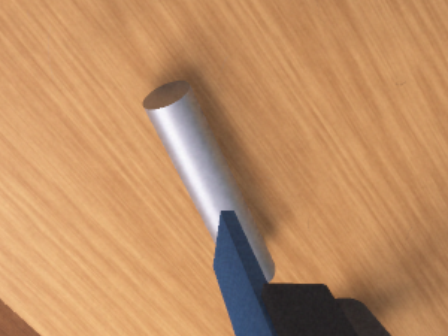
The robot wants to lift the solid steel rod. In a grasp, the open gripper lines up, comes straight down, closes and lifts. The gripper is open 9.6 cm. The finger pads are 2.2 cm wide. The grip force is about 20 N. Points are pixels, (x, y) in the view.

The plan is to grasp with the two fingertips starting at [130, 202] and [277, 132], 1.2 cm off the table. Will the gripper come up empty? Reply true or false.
false
